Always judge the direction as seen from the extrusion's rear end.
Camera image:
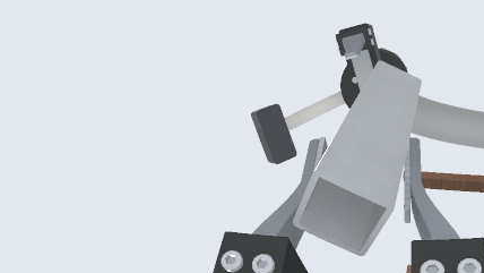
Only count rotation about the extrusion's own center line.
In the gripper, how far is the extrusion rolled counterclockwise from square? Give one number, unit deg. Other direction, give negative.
-27

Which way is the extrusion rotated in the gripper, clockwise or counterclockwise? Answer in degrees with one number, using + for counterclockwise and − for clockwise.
-27
